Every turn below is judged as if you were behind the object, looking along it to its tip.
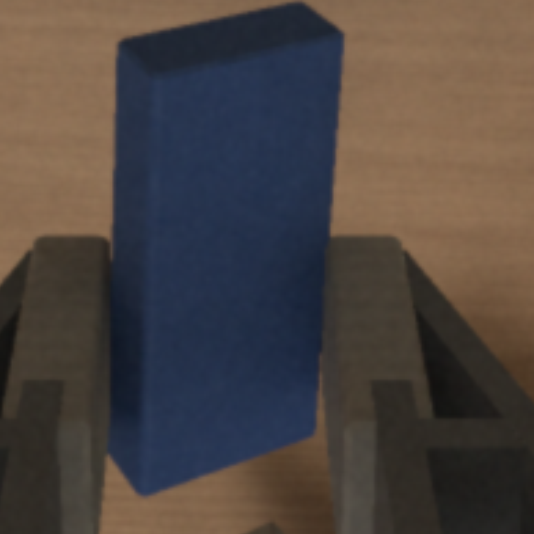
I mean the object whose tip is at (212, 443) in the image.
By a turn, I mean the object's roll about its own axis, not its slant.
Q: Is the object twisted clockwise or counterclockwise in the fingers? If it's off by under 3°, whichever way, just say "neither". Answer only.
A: Counterclockwise

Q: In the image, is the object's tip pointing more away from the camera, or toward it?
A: Away
